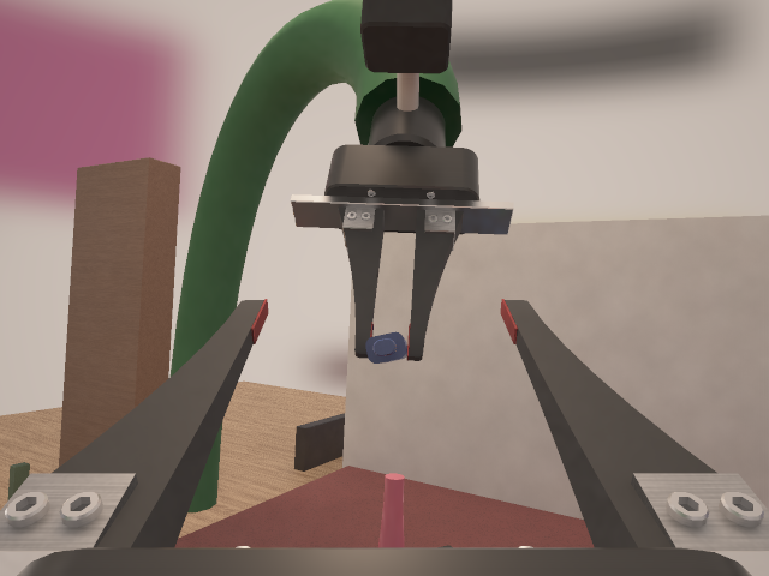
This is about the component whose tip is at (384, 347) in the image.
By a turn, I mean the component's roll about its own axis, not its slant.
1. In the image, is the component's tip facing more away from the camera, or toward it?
Toward
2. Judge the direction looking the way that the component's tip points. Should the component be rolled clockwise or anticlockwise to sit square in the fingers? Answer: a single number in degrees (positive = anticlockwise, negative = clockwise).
15
